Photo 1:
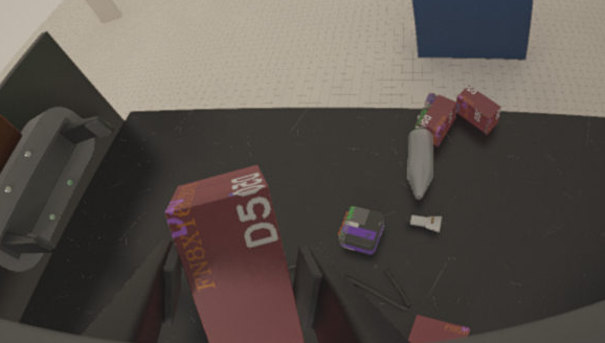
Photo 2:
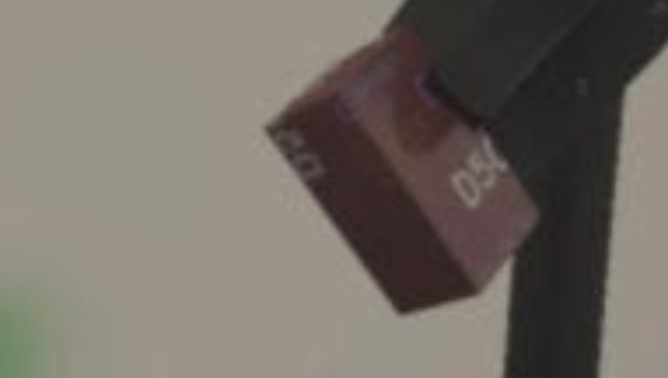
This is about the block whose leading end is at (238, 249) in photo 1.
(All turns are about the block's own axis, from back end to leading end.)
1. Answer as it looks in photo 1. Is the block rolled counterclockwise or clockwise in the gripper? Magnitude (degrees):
Counterclockwise, 18.7 degrees
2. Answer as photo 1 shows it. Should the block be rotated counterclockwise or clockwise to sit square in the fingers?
Clockwise
